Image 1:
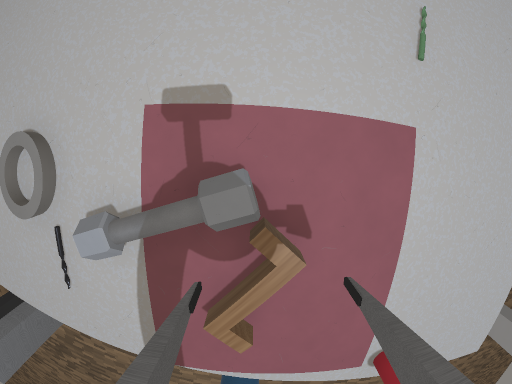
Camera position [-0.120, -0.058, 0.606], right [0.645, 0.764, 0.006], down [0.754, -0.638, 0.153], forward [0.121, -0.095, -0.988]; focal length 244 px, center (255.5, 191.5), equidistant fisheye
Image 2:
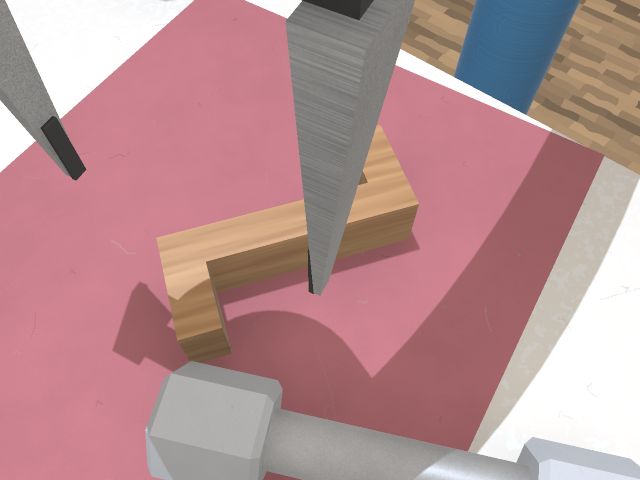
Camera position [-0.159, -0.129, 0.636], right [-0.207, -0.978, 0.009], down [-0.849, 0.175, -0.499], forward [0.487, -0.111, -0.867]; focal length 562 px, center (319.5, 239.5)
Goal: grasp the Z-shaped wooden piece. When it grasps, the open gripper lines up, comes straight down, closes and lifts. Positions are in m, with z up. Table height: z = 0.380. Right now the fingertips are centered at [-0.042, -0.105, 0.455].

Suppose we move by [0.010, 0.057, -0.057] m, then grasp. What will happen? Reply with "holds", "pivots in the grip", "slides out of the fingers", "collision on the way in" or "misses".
collision on the way in

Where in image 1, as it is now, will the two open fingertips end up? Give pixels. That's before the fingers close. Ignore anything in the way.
[267, 224] and [373, 220]

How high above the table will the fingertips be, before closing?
0.018 m

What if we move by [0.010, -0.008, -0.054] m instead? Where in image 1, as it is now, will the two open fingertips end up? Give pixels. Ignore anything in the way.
[214, 267] and [323, 264]
